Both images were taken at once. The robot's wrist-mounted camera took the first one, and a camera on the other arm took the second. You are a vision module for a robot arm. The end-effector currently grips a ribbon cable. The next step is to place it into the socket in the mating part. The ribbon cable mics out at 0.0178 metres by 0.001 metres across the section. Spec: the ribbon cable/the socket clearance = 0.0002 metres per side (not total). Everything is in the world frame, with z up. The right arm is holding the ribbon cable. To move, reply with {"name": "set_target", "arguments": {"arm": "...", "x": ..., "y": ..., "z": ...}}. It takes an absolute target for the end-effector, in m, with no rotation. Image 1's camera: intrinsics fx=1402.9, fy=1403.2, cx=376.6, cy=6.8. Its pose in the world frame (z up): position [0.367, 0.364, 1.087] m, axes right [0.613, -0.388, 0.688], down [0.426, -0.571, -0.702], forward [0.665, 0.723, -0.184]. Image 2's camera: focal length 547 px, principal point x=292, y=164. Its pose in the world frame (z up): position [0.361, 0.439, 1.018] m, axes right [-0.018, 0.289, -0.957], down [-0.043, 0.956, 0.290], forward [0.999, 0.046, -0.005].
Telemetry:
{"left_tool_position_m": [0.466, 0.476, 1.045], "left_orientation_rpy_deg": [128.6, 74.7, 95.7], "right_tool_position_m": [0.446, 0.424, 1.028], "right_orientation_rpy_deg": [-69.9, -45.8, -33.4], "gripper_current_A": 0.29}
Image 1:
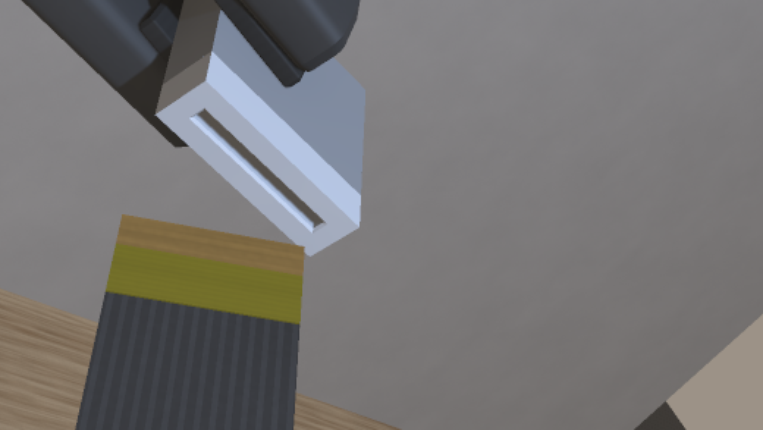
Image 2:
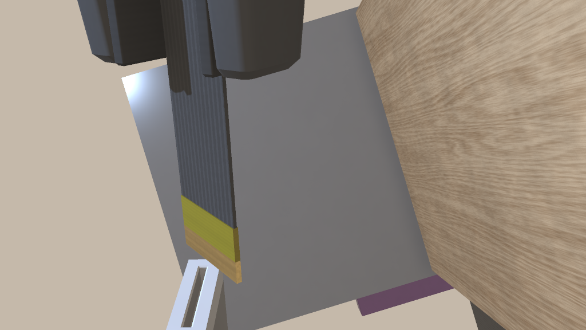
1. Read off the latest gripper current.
0.29 A
